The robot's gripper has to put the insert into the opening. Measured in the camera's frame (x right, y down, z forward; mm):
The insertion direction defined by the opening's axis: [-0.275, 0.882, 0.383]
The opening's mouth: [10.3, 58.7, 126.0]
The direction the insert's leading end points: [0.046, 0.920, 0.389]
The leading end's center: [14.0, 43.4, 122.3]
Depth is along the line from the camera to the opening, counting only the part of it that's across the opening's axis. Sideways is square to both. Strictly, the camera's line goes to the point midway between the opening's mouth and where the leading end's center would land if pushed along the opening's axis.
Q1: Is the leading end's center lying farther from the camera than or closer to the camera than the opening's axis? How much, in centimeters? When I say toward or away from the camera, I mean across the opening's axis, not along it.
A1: 0.2 cm farther
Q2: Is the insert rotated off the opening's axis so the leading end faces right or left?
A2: right
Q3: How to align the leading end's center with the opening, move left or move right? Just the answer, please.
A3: right
